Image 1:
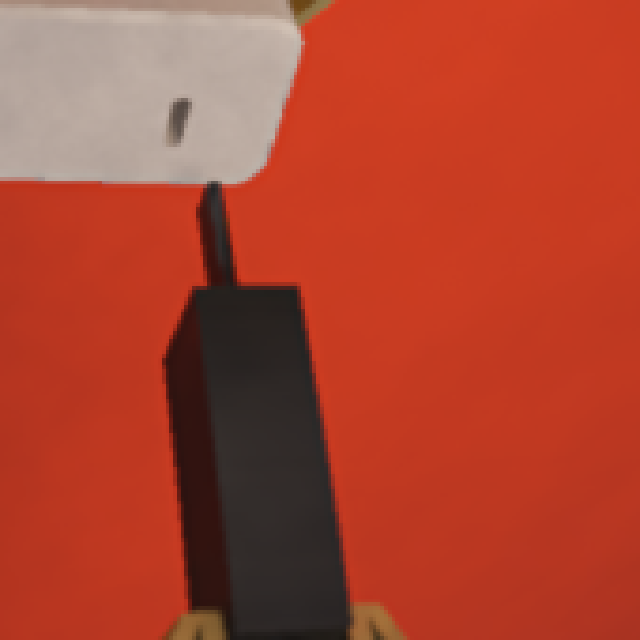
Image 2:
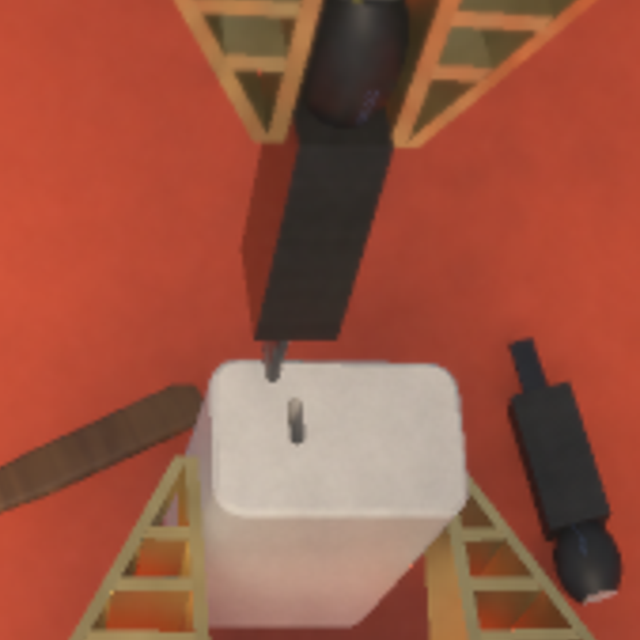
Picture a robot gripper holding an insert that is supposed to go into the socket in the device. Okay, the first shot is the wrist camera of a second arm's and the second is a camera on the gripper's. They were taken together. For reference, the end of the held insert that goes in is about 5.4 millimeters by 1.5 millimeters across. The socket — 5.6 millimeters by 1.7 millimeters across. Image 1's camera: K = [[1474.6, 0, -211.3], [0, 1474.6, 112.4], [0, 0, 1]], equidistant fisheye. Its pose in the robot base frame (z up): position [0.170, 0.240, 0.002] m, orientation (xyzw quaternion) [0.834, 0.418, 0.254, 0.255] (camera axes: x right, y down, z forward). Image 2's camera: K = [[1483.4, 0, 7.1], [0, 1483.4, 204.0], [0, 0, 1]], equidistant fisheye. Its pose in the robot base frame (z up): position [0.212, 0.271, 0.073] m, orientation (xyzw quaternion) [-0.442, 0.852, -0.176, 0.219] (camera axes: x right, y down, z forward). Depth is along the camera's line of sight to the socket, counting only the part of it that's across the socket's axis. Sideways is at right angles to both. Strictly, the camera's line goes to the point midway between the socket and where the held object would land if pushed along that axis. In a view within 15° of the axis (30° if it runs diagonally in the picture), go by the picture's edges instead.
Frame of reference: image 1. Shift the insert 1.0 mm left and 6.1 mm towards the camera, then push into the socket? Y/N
No. Tilt the insert's rear end 4° right and 11° towards the camera, pivoting on its tip. Roll it 2° clockwise, as seen from its rear end. Then make that move, and guide it straight in.
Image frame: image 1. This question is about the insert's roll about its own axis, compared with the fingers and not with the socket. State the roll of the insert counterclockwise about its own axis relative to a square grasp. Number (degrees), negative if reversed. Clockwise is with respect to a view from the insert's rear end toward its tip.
+2
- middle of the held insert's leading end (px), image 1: [208, 197]
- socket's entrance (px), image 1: [177, 122]
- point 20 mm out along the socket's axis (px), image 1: [221, 301]
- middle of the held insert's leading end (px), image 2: [270, 363]
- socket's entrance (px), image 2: [296, 420]
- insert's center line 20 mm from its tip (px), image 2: [300, 244]
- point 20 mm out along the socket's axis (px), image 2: [333, 343]
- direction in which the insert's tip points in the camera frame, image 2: [-0.02, 0.67, 0.74]
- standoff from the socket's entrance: 3.5 mm
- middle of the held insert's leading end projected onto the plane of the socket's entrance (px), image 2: [264, 376]
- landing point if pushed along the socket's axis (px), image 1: [201, 169]
